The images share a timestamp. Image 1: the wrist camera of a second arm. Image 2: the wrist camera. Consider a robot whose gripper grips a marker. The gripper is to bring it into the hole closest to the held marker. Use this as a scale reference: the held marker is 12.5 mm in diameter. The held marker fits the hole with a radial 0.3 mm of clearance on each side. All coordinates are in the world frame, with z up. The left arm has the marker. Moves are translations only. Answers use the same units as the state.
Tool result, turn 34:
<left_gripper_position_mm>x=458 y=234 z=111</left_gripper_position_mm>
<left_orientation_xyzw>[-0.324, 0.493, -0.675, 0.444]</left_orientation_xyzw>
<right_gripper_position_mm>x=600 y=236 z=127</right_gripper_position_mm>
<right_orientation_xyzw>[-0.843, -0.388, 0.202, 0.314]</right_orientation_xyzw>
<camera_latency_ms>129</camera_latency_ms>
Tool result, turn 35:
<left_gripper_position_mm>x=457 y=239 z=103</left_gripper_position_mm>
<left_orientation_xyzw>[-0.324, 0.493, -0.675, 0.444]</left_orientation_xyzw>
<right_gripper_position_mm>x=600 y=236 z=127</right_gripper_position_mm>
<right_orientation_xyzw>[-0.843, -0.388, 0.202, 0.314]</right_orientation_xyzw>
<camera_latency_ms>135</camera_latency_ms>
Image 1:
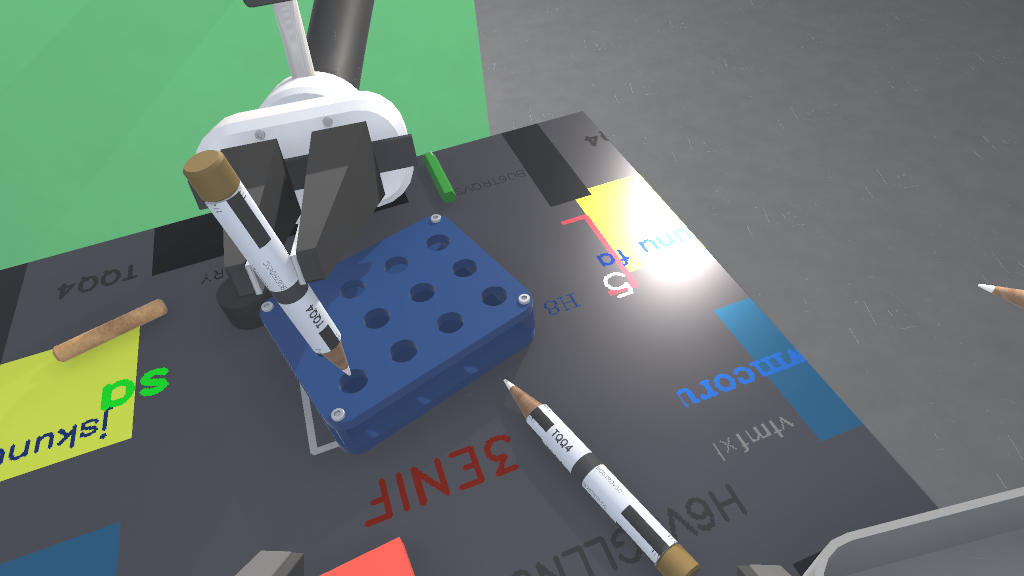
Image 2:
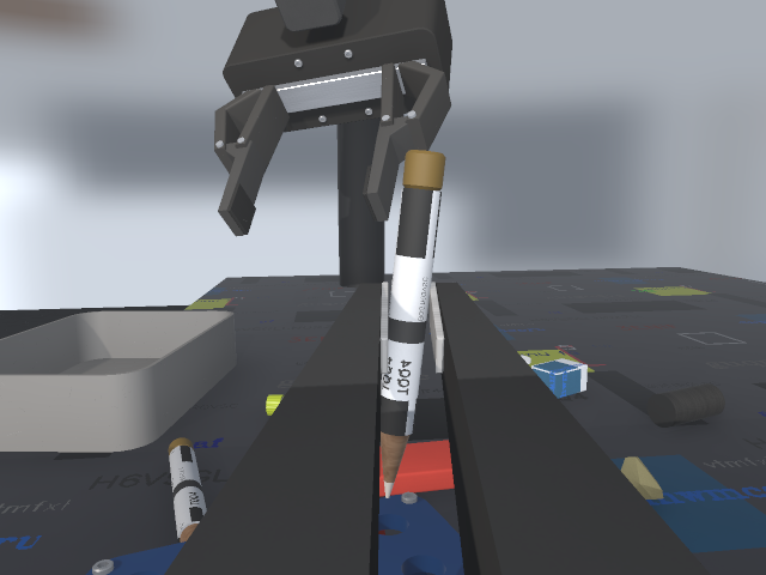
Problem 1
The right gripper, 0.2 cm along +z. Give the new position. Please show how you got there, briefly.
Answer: Now at x=600 y=236 z=127
Move by x=0 y=0 z=2
x: 600 + 0 = 600
y: 236 + 0 = 236
z: 127 + 2 = 129
So: x=600 y=236 z=129
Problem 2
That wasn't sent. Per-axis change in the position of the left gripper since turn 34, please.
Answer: x=-1 y=5 z=-8
